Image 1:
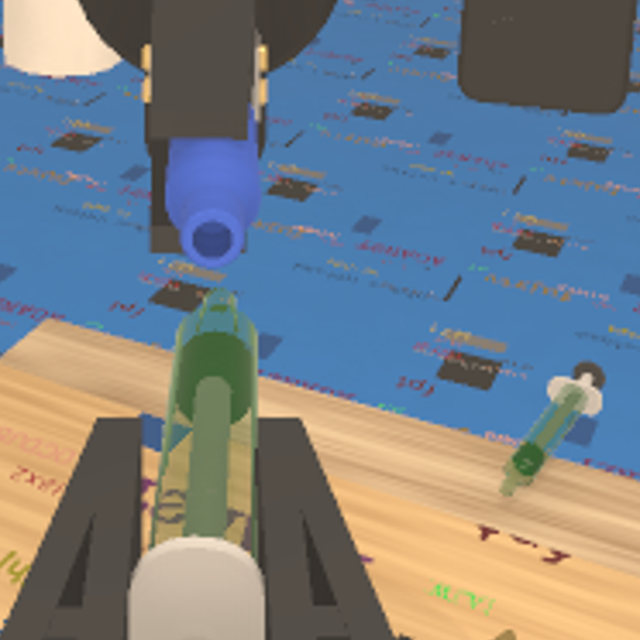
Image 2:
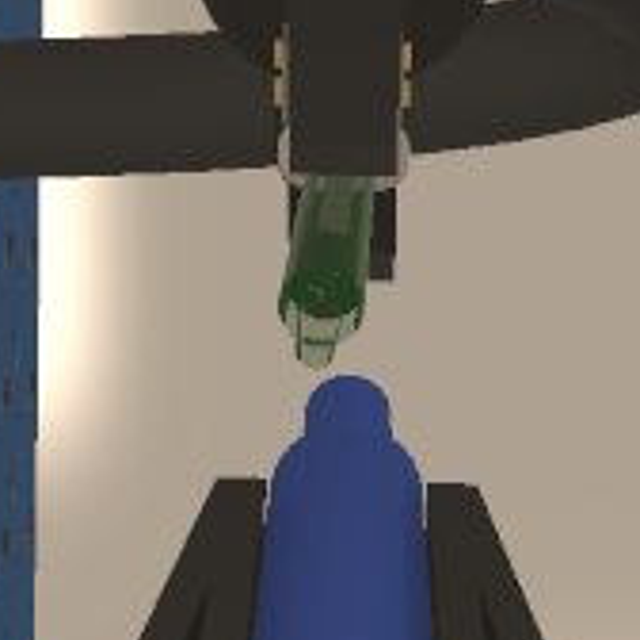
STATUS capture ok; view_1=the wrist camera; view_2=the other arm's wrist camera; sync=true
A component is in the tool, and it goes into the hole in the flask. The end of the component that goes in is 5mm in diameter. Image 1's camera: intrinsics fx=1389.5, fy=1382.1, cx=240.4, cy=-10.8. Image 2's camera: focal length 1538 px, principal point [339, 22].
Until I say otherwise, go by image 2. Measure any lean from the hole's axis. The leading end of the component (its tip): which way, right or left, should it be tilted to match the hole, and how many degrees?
Right, 2°
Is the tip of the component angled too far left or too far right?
Too far left
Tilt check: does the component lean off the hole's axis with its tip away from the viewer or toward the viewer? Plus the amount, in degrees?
2 degrees toward
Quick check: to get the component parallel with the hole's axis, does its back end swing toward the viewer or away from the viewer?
Toward
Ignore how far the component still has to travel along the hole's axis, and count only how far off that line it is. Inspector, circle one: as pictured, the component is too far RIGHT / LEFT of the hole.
Left
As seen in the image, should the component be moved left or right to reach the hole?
Right
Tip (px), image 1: [219, 301]
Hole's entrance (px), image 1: [212, 240]
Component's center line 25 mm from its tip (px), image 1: [213, 399]
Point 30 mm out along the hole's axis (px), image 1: [211, 350]
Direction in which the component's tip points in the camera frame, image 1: [0.01, -0.20, 0.98]
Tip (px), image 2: [314, 351]
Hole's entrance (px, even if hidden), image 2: [348, 411]
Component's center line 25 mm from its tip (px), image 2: [328, 260]
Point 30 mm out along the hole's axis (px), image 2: [350, 282]
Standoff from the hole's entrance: 10.6 mm
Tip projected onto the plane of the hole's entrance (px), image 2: [311, 402]
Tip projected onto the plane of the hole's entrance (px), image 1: [219, 265]
